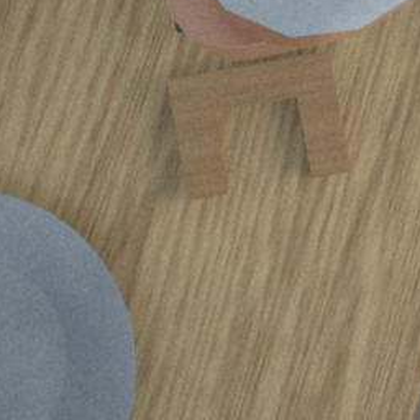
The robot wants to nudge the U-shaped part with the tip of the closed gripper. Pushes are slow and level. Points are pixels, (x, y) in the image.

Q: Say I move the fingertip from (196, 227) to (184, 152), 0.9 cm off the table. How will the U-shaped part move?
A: It slides, and turns clockwise by about 20° (seen from above).
